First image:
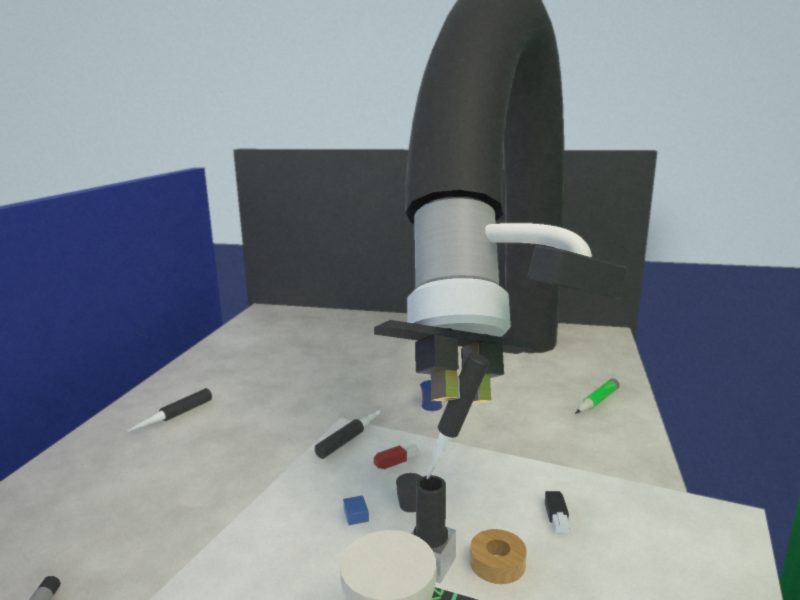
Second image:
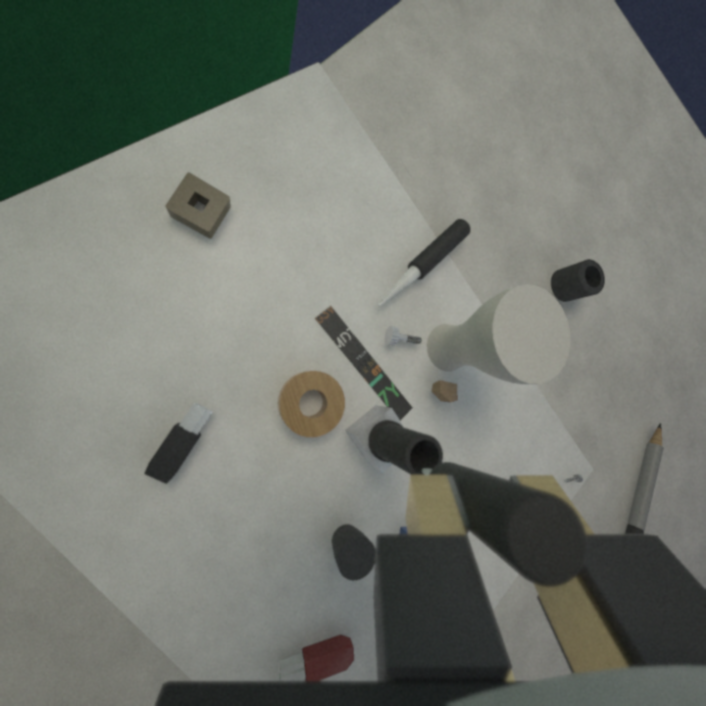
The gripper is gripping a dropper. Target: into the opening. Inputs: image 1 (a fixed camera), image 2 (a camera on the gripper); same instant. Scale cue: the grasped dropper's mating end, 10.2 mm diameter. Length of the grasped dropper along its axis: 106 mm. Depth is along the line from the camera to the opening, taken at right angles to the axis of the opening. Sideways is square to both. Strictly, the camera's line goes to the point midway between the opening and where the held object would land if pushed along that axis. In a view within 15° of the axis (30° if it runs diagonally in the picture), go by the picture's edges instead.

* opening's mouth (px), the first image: (430, 483)
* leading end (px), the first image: (427, 478)
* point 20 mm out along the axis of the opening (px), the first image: (430, 460)
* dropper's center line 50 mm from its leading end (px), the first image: (451, 423)
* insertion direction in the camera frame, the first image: [0.01, 0.95, 0.32]
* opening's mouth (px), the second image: (424, 457)
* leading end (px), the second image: (424, 470)
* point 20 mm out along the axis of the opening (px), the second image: (447, 467)
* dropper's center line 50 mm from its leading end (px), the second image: (454, 487)
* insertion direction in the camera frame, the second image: [-0.31, 0.08, 0.95]
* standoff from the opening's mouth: 1 mm
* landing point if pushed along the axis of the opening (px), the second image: (423, 470)
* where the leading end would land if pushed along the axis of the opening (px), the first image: (427, 478)
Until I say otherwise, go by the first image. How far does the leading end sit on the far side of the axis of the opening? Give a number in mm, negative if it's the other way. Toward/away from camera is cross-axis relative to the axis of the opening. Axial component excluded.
6
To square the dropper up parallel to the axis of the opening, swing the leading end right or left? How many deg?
right, 20°
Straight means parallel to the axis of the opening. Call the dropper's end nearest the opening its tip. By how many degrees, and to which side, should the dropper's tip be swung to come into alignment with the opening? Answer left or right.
20 degrees, right
